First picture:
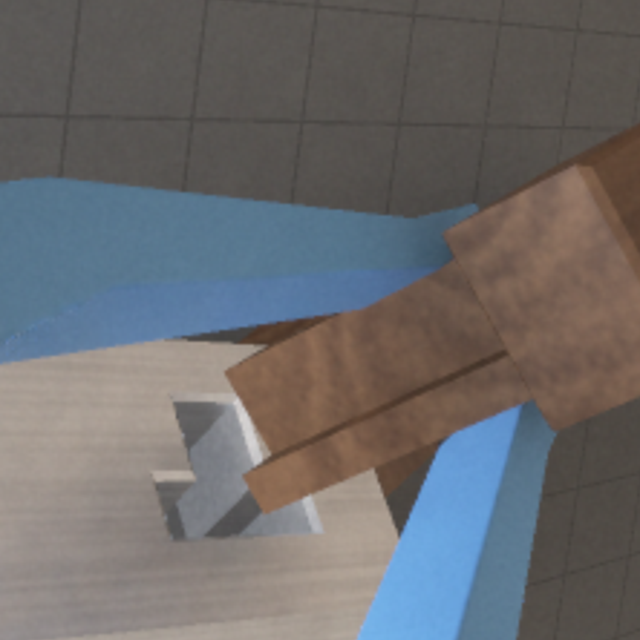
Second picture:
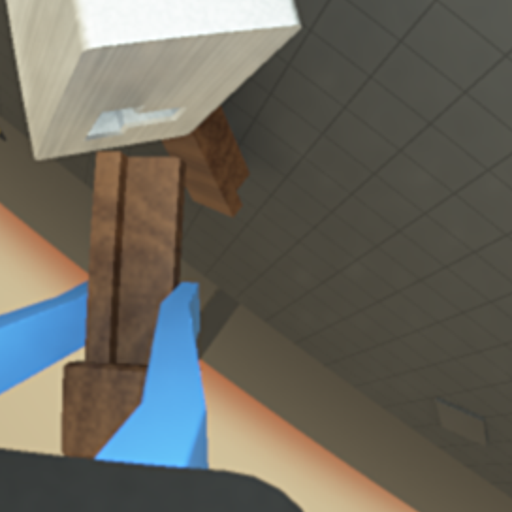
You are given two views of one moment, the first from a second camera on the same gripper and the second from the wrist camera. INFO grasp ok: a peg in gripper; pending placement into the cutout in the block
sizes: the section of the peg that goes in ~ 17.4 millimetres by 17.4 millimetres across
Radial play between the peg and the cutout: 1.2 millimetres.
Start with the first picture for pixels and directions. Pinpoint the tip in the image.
(275, 421)
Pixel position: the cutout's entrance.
(227, 463)
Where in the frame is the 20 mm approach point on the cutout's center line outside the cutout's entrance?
(317, 370)
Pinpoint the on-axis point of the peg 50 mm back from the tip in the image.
(579, 279)
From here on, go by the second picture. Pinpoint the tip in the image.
(145, 160)
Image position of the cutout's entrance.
(137, 120)
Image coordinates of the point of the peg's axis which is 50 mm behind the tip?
(134, 385)
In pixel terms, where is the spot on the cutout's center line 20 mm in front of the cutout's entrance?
(157, 205)
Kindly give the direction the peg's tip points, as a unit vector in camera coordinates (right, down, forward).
[0.03, -0.99, 0.15]
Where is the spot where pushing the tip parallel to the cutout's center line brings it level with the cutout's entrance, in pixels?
(137, 121)
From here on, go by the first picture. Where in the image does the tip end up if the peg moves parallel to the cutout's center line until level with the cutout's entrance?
(235, 462)
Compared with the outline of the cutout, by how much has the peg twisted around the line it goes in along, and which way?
Anticlockwise, 30°.
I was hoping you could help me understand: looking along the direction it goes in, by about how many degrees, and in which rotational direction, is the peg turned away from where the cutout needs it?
30° counterclockwise
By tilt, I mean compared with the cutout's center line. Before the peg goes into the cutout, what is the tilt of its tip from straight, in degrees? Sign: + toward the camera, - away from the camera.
-7°
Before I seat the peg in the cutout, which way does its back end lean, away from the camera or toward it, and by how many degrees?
Toward the camera, by 7 degrees.
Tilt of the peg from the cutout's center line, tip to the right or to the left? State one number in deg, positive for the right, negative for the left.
-15
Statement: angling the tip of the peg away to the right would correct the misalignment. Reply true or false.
true
